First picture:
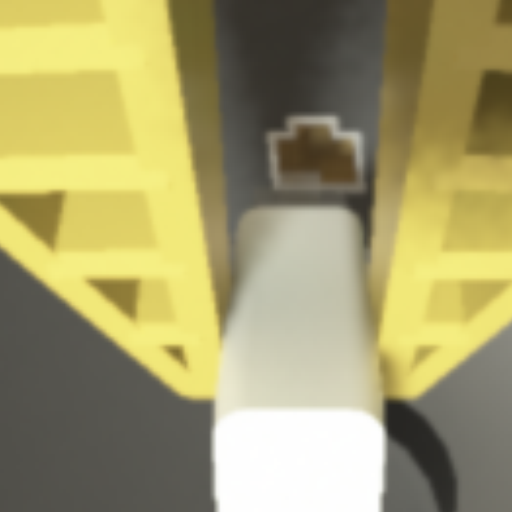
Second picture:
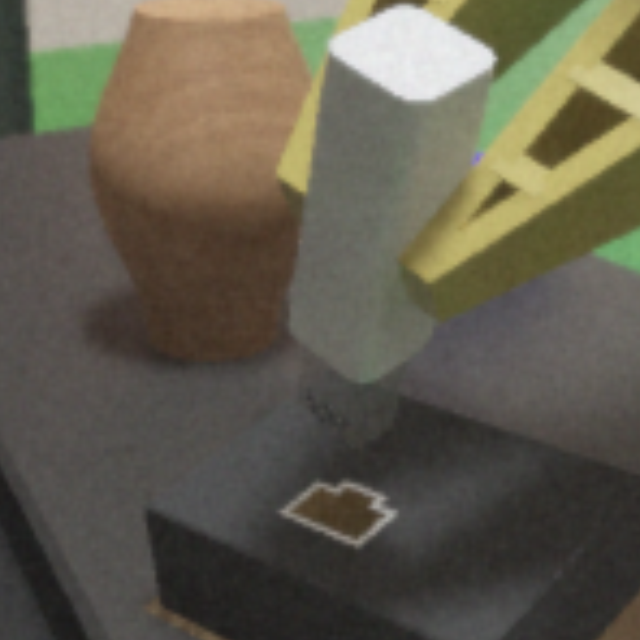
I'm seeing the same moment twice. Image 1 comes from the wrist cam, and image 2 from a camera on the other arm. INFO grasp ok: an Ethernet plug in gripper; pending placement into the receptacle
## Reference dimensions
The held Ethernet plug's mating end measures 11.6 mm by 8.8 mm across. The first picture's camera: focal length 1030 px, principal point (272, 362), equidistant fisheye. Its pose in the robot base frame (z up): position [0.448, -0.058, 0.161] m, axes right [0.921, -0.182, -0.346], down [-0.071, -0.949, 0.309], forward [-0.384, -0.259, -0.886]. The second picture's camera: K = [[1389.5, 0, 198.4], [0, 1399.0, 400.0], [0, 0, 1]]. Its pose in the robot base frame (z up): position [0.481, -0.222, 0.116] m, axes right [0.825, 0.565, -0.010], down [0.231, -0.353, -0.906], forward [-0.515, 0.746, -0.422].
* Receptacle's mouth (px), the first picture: (316, 161)
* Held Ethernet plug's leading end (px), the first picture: (300, 210)
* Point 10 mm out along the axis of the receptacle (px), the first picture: (294, 182)
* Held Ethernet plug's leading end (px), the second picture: (343, 414)
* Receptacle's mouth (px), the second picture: (337, 513)
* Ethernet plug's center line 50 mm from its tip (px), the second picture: (403, 97)
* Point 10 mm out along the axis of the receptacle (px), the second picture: (332, 454)
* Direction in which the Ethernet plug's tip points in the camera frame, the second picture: [-0.05, 0.68, 0.74]
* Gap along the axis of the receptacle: 18.3 mm
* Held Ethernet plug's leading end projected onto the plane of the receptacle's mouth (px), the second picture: (352, 525)
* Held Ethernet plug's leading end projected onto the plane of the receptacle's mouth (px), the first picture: (339, 168)

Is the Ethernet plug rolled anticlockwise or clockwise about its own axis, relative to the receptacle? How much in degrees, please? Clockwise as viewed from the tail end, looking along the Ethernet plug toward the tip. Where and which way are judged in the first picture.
Clockwise, 6.3 degrees

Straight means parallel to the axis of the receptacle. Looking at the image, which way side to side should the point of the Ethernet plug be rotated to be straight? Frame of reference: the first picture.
Right

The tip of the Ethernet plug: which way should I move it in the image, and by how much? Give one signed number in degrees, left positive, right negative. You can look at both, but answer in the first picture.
-18.0°

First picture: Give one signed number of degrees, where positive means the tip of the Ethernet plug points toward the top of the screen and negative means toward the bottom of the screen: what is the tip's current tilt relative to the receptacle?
2.9

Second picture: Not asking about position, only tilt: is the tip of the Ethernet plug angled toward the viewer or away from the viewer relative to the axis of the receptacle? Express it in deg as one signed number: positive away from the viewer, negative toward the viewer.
15.2

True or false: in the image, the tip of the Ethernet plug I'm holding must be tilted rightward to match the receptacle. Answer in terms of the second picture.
True
